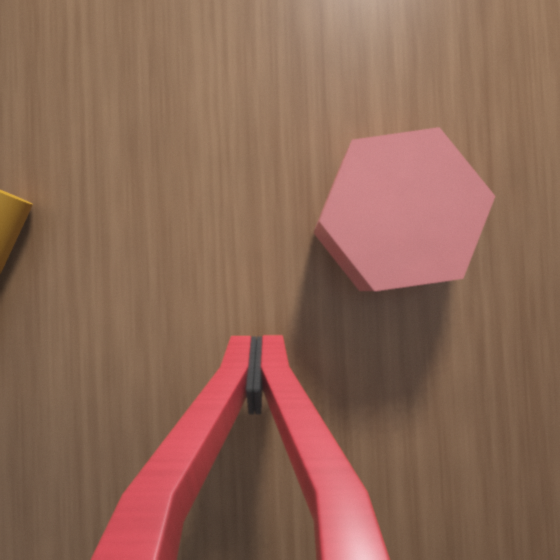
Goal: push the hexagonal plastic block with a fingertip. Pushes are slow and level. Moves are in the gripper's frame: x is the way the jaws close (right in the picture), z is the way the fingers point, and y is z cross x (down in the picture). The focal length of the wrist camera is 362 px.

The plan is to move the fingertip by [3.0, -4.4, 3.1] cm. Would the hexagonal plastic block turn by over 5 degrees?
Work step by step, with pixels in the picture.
The push goes from [257, 348] to [333, 208].
In the picture, it goes mostly up.
The center of mass is at [396, 216].
The push's line passes left of the center of mass.
Pushing up, left of the center of mass, turns it clockwise.
Answer: Yes.
